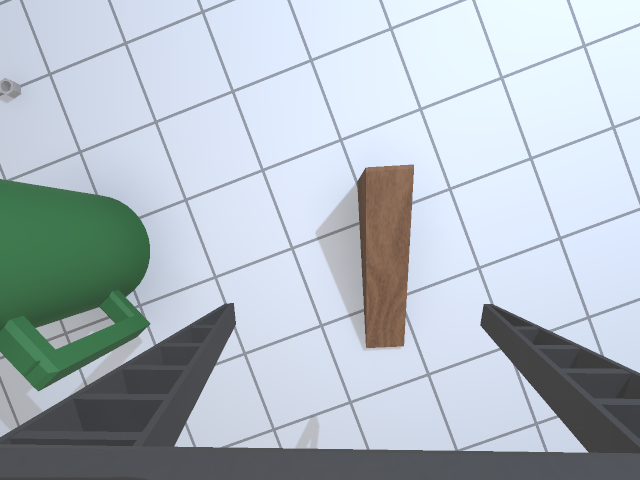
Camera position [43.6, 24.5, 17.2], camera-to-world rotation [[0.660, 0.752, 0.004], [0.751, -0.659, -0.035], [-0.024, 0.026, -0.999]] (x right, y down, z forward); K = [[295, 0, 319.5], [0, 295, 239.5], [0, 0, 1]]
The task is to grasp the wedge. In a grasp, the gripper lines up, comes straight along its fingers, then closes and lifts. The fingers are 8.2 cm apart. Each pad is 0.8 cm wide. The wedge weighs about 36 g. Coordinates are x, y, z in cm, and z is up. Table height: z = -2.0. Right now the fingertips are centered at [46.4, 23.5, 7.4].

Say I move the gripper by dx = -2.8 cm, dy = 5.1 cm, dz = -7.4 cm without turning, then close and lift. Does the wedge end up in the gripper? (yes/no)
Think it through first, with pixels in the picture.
Open fingertips: [309, 185] and [451, 184]
Their height above the table: 2.0 cm
Way in: clear.
The fingers overlap it by 2.0 cm from their tips.
Width at the pads: 2.4 cm
Once gripped, the pads press on it head-on.
Weight: about 36 g
Center of mass: [383, 240]
The pads can hold that.
Answer: yes

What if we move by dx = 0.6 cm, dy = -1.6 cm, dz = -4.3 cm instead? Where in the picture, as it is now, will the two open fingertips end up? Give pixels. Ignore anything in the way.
[245, 320] and [416, 321]

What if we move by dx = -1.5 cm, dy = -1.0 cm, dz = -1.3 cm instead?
[199, 291] and [415, 291]
